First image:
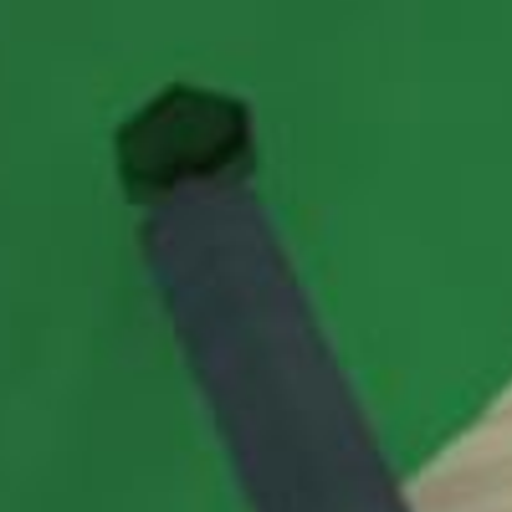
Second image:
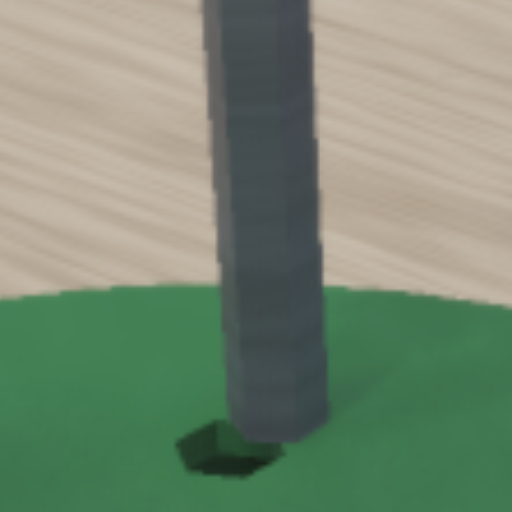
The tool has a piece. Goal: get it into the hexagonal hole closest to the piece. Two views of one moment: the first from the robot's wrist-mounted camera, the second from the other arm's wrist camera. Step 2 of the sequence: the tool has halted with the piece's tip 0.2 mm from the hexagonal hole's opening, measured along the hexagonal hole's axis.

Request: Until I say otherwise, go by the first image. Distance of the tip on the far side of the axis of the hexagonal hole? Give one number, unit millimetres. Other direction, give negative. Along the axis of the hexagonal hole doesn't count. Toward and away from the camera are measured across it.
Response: 6.3
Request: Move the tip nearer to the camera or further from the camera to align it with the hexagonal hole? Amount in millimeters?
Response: Nearer, 6.3 mm
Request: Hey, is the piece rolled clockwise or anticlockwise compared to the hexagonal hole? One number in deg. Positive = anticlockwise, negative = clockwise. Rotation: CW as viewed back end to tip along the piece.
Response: 7
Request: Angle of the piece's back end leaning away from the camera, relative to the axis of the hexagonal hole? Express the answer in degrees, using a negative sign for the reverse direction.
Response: 0
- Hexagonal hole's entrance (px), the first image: [186, 152]
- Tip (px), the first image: [203, 236]
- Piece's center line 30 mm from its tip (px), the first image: [311, 475]
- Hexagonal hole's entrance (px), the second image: [229, 448]
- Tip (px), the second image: [278, 418]
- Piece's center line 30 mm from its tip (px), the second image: [262, 121]
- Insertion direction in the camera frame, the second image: [0.00, 0.84, 0.54]
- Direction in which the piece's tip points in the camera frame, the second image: [0.01, 0.84, 0.54]
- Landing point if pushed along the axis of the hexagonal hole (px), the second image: [278, 420]
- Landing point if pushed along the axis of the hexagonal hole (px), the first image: [202, 234]
